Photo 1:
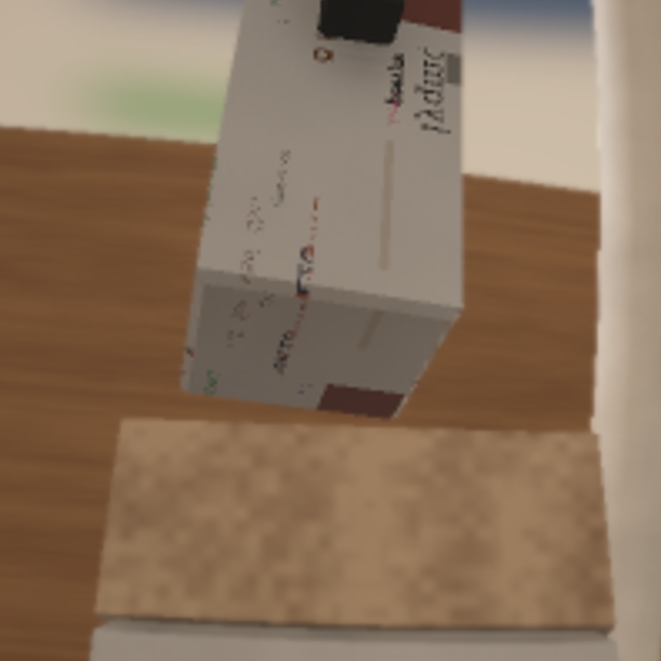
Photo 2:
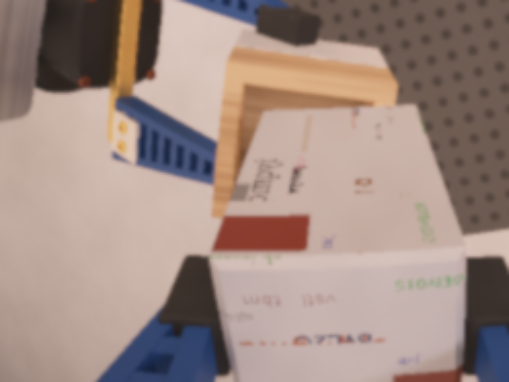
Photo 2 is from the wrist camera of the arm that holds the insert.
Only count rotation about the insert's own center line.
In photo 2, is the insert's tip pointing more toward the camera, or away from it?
Away
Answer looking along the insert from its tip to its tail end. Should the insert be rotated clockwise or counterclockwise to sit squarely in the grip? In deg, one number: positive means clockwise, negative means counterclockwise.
-3
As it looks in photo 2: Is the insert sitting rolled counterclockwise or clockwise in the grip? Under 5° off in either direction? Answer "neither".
neither
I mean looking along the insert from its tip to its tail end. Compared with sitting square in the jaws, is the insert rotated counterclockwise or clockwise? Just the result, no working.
Clockwise
